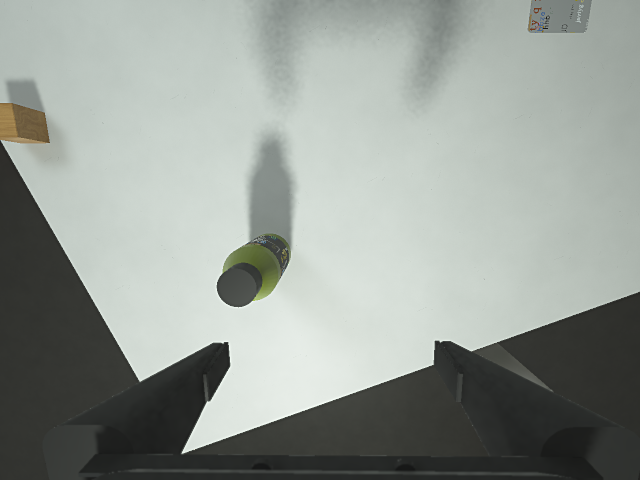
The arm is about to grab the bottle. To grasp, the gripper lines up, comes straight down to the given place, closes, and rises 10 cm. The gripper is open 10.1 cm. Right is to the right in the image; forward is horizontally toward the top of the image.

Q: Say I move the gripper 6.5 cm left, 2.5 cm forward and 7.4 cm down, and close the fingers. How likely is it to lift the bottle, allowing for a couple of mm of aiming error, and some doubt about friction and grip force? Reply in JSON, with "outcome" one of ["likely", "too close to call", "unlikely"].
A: {"outcome": "too close to call"}

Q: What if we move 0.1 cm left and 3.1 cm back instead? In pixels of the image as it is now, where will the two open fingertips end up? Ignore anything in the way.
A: [230, 408] and [426, 408]

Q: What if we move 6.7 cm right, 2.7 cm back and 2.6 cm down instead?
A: [357, 370] and [527, 370]

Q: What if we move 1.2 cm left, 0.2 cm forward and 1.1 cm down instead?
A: [213, 338] and [402, 337]

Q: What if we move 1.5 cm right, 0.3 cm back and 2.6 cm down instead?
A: [270, 333] and [441, 332]
